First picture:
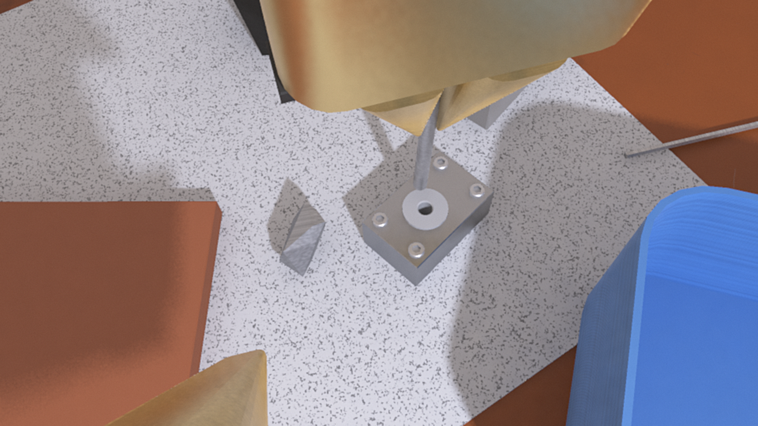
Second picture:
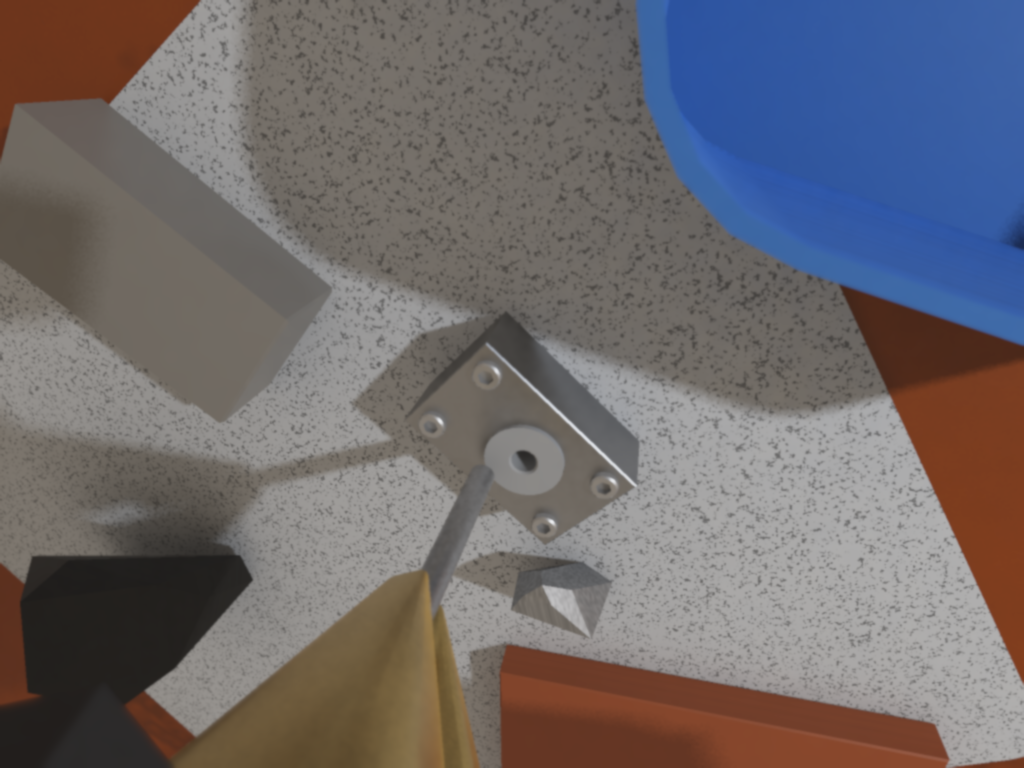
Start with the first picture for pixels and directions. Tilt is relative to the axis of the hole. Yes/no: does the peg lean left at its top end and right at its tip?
no
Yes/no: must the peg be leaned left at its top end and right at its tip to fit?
yes
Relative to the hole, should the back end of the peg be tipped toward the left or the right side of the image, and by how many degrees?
Toward the left side, 2.1 degrees
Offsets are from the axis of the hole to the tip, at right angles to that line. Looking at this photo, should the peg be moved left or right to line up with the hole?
It should be moved right.
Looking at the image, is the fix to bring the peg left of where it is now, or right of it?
The fix is to bring it right.
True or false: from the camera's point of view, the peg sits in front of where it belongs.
False
